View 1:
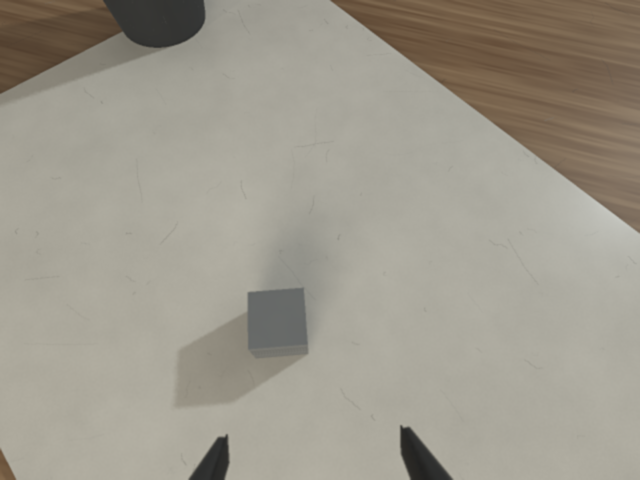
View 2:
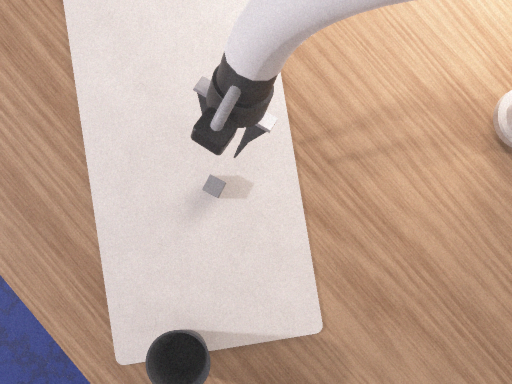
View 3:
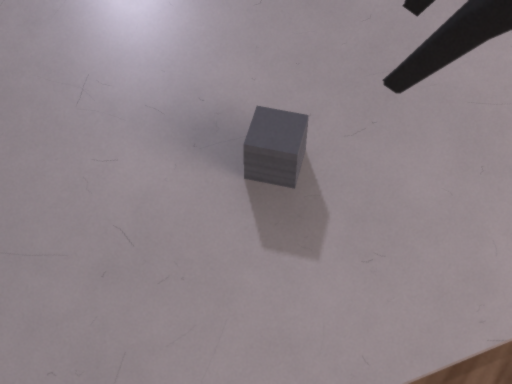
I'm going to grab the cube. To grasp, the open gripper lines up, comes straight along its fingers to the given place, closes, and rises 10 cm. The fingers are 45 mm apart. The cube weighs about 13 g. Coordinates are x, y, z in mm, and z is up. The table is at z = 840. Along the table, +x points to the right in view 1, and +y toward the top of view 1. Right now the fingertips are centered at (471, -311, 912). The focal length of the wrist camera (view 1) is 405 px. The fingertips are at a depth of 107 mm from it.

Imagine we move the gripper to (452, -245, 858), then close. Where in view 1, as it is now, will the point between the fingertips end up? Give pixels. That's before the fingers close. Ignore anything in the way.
(272, 275)

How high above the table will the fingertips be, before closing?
18 mm

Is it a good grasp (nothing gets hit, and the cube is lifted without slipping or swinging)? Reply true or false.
false
